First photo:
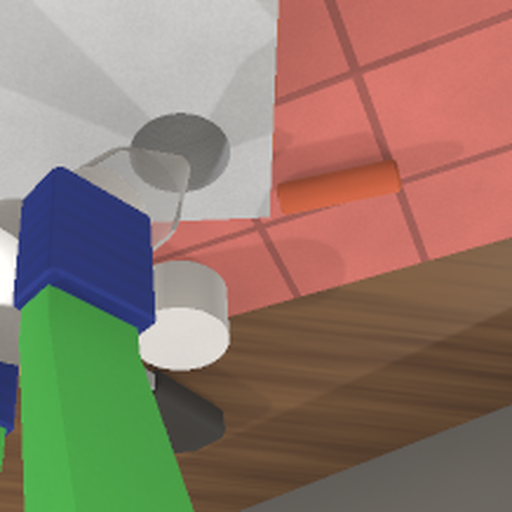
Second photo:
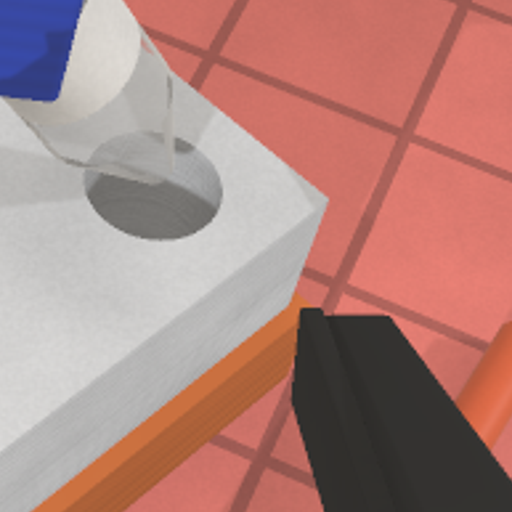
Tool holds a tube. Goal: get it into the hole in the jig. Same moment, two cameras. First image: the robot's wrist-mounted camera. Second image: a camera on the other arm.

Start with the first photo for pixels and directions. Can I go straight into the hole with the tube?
No. Swing the tube's rear end 28.0 degrees to the right and 18.5 degrees away from the viewer, pivoting on its leading end. Then push it straight in.
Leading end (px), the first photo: (179, 167)
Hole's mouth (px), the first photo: (179, 154)
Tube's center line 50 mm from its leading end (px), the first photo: (29, 270)
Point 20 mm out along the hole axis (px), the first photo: (179, 221)
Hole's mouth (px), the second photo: (153, 184)
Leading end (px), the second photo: (157, 169)
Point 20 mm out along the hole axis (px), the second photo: (176, 92)
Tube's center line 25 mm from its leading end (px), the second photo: (83, 76)
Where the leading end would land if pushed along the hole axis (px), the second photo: (153, 185)
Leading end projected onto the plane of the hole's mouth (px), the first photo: (179, 155)
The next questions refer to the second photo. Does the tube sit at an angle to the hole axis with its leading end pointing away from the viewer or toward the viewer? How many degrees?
Away, 14.6 degrees
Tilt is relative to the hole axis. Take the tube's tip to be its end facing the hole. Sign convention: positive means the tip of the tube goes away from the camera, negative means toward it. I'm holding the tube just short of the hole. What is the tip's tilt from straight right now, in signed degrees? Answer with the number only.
14.6
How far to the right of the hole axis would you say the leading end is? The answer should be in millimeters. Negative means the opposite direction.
0.0
